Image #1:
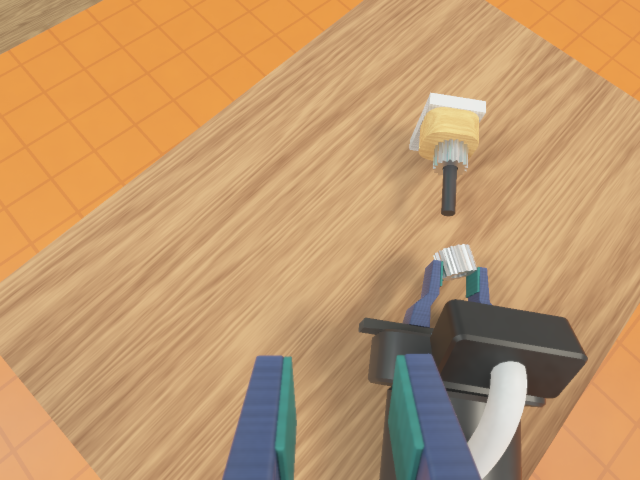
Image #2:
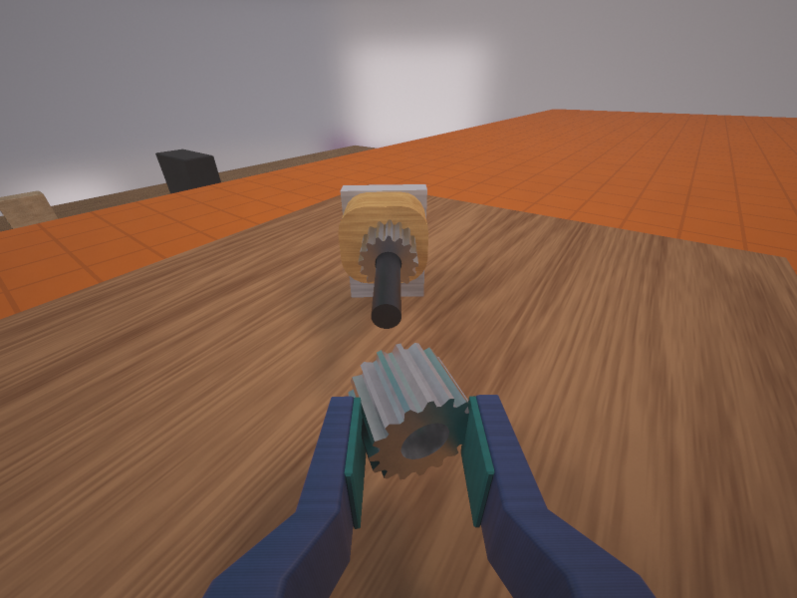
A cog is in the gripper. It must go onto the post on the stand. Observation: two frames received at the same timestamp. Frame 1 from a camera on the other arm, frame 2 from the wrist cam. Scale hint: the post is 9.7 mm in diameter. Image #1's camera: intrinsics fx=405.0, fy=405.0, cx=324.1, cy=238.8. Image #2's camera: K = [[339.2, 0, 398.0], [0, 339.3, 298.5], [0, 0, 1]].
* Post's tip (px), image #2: x=386, y=316
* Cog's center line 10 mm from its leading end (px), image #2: x=411, y=413
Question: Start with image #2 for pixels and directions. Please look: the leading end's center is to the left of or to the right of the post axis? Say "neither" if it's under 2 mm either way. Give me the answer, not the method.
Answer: Right
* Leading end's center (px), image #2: x=396, y=381
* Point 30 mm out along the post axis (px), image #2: x=383, y=390
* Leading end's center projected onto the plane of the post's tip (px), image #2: x=396, y=316
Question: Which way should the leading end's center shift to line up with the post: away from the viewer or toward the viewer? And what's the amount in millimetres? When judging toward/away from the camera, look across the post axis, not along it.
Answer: 0 mm
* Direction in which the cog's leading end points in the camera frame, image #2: [-0.35, -0.51, 0.79]
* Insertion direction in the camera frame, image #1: [0.15, -0.92, 0.35]
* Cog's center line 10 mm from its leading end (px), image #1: x=455, y=264
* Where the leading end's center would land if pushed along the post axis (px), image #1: x=452, y=214
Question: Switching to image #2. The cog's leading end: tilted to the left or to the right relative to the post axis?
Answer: Left
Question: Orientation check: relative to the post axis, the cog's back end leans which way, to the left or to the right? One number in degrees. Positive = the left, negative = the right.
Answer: -20
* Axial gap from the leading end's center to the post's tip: 27 mm
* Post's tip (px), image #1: x=448, y=213
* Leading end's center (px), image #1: x=451, y=250
